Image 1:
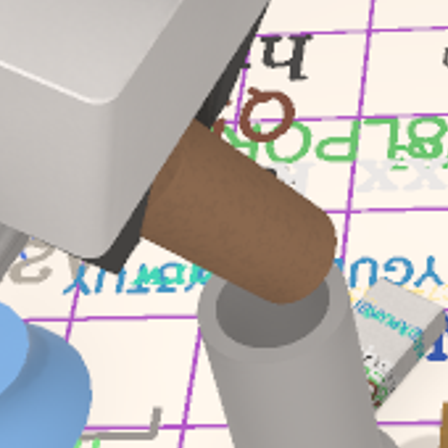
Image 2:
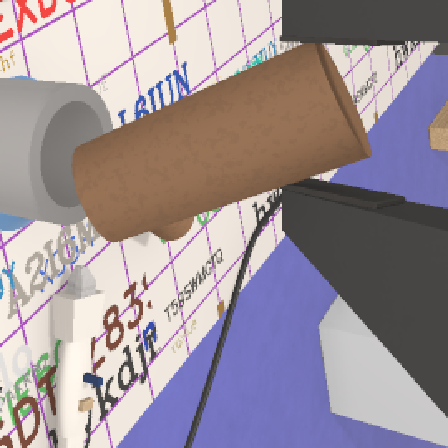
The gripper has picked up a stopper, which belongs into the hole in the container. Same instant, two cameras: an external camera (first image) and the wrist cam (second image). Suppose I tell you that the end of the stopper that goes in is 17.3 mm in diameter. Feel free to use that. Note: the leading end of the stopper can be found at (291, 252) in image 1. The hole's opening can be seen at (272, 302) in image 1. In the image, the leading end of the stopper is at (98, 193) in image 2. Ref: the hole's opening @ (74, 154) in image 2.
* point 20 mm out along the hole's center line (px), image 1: (250, 214)
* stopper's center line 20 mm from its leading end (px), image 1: (216, 207)
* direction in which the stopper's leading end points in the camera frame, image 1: [0.50, 0.39, 0.77]
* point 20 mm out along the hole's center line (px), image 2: (179, 168)
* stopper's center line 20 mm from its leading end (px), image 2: (211, 148)
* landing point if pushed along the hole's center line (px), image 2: (67, 188)
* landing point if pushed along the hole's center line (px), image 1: (297, 279)
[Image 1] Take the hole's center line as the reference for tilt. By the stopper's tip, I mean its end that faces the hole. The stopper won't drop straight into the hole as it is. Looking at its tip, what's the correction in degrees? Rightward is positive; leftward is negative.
-27°
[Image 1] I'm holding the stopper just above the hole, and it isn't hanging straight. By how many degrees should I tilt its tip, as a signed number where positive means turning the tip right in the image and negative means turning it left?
-27°
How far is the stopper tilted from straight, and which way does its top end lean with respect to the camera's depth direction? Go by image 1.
12 degrees, top end toward the camera
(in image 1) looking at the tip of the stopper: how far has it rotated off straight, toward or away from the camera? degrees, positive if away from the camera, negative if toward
+12°
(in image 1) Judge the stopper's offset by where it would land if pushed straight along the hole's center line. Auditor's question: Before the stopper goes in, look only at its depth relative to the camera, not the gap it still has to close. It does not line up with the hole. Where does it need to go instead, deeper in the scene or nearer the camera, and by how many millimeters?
Nearer the camera, 3.3 mm
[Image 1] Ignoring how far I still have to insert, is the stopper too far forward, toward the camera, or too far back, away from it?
It's too far back.
